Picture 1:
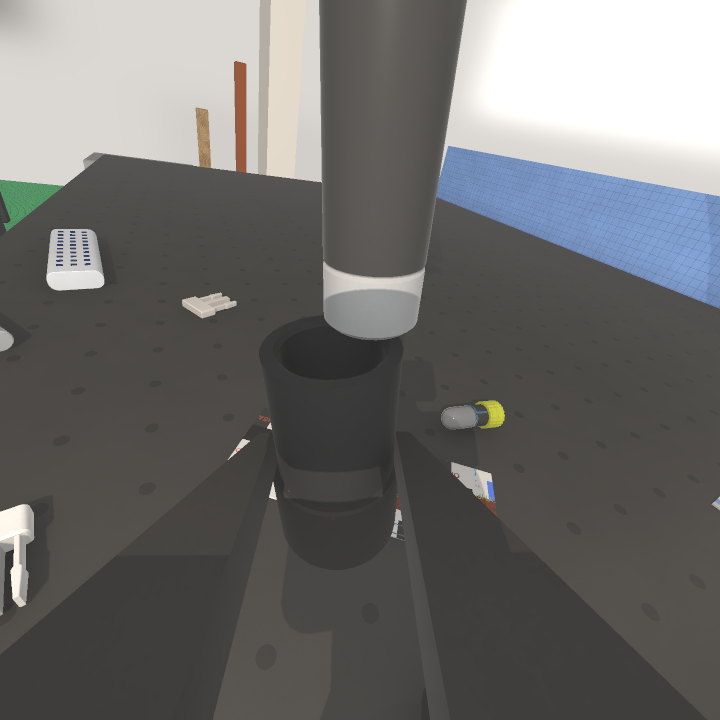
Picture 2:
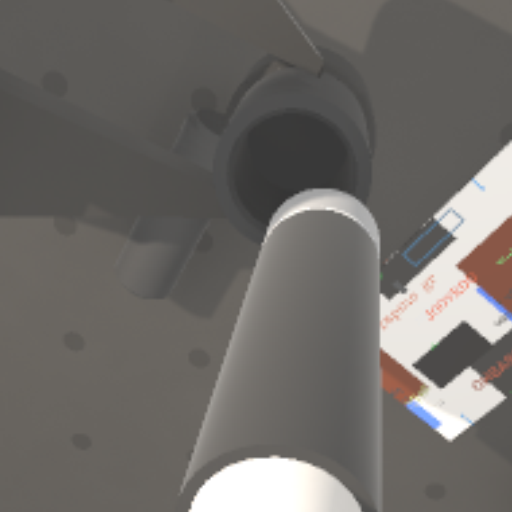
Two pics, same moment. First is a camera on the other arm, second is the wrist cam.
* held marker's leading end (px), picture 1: (370, 319)
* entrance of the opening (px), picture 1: (331, 345)
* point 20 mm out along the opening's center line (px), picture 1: (326, 209)
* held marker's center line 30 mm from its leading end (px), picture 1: (384, 111)
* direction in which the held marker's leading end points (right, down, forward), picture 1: [-0.03, 0.82, 0.57]
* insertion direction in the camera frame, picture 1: [0.00, 0.84, 0.55]
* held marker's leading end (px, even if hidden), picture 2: (323, 242)
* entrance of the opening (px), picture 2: (292, 175)
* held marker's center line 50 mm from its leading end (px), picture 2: (297, 405)
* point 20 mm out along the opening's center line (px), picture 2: (284, 214)
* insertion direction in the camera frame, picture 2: [0.06, -0.46, 0.89]
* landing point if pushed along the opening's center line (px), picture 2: (323, 241)
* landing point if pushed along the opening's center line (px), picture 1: (370, 321)
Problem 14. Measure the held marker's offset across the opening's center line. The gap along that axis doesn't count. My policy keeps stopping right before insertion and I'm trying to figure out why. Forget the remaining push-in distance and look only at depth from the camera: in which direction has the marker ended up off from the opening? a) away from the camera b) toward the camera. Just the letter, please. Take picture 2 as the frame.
a
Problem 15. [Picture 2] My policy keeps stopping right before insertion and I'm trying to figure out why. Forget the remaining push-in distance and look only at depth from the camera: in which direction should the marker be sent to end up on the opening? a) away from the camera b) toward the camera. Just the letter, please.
b
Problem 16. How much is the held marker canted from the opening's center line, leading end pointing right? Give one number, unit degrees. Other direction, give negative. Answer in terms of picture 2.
2
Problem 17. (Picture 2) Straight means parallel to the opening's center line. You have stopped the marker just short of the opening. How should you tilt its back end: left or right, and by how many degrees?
Right, 2°
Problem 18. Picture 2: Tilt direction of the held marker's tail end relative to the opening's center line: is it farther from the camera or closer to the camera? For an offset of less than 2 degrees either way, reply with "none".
none
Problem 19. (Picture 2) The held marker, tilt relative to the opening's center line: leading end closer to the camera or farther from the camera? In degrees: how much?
closer, 1 degree
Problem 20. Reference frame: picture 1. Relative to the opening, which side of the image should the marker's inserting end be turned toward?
Right
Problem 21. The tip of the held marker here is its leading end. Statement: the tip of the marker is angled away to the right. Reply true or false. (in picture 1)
false
